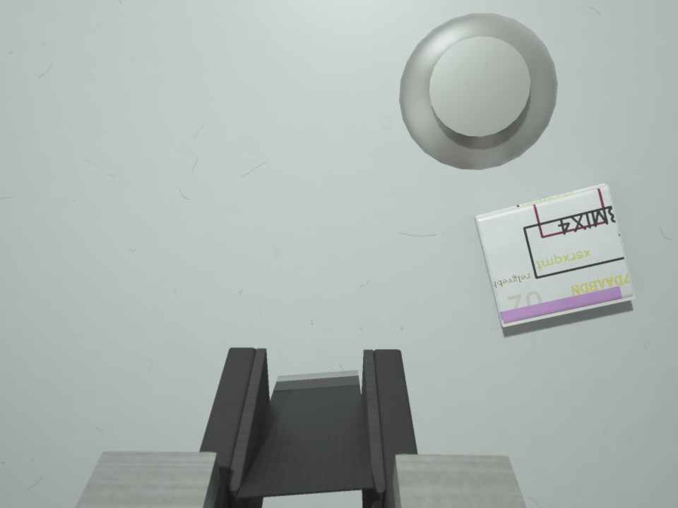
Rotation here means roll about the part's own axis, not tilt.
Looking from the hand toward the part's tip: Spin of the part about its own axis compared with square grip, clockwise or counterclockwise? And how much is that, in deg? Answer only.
Counterclockwise, 5 degrees
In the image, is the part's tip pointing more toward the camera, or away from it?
Away
